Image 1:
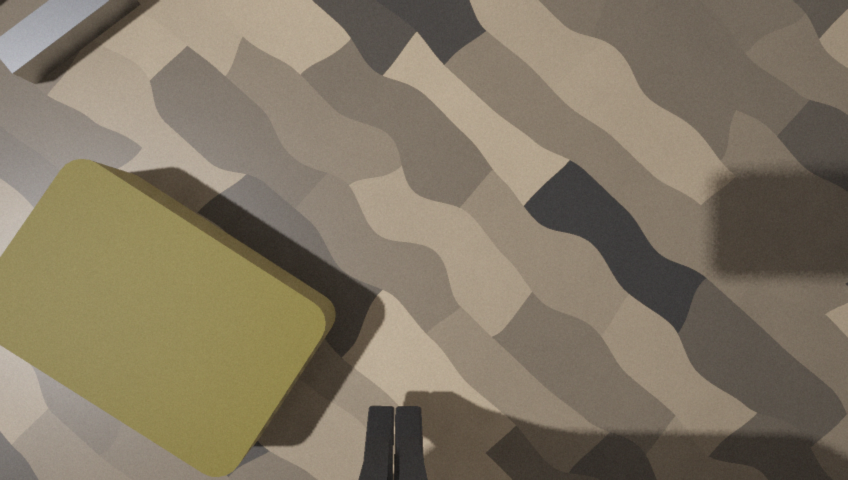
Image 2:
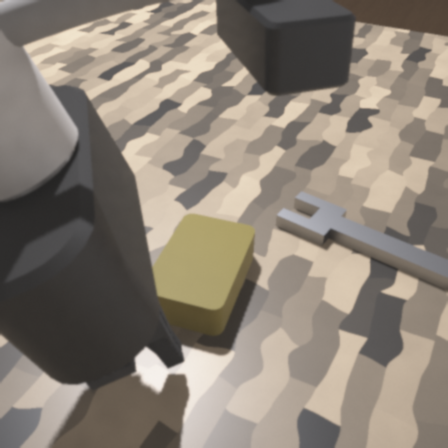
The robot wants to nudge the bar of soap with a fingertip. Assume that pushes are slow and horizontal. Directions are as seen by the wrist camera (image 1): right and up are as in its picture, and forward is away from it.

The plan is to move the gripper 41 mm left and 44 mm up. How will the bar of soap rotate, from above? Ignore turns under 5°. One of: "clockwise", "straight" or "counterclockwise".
counterclockwise
